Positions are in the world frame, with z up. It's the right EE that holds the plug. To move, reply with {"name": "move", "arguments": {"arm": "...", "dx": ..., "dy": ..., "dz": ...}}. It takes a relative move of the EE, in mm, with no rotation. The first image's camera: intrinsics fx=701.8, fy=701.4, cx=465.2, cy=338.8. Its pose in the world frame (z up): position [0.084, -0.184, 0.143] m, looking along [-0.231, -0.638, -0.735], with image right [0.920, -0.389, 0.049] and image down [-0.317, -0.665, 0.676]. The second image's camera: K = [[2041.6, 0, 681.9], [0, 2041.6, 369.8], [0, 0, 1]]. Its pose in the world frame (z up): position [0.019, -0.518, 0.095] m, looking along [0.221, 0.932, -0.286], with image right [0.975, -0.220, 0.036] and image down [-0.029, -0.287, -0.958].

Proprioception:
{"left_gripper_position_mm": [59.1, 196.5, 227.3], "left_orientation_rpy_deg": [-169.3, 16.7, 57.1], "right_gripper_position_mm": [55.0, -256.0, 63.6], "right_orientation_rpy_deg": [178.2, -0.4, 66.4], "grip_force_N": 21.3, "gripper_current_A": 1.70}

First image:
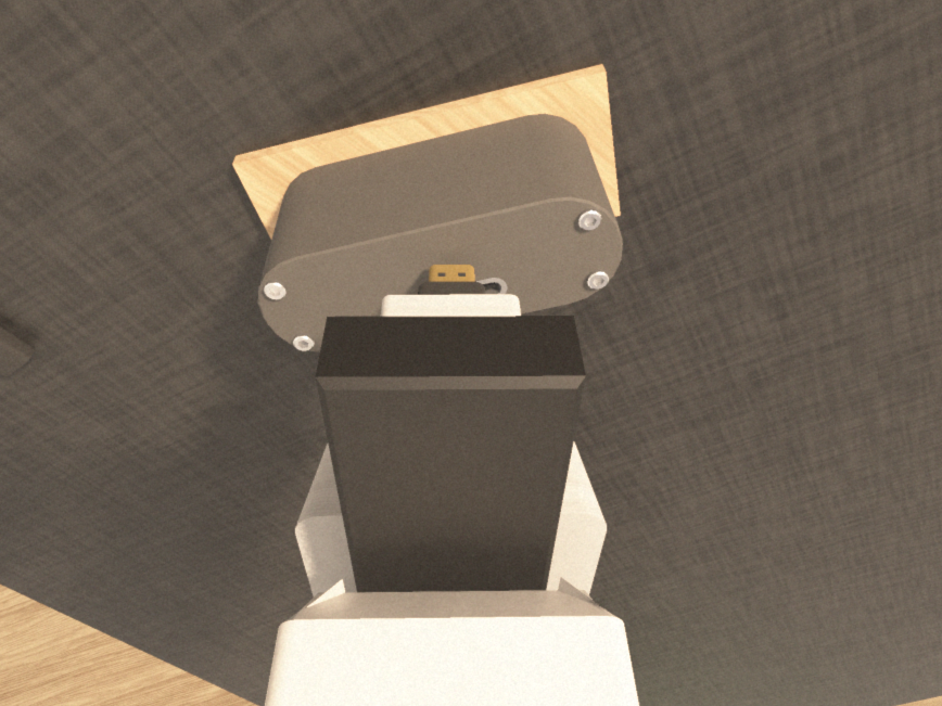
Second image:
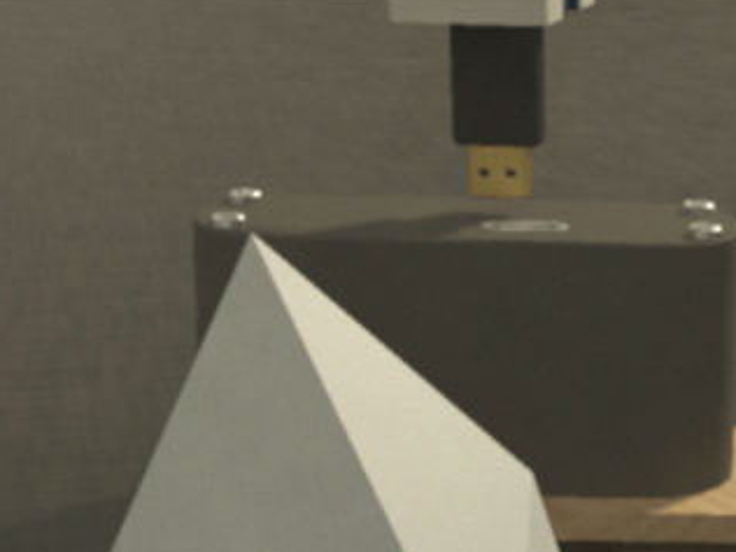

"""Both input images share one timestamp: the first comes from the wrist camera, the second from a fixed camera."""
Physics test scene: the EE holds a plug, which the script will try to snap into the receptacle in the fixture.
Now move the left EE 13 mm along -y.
{"name": "move", "arguments": {"arm": "left", "dx": 0.0, "dy": -13.0, "dz": 0.0}}
